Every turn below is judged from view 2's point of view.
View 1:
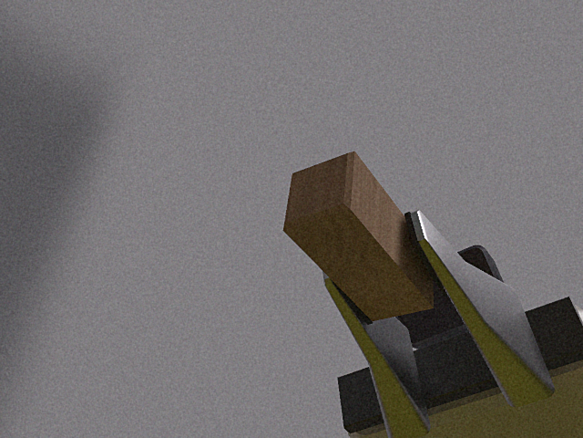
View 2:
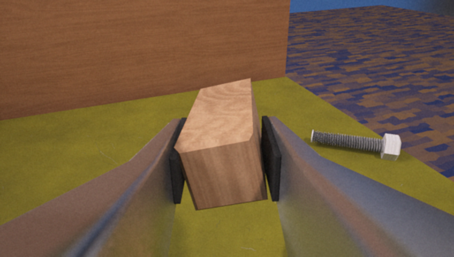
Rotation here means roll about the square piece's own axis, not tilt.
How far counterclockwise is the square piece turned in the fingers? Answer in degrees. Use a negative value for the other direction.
12
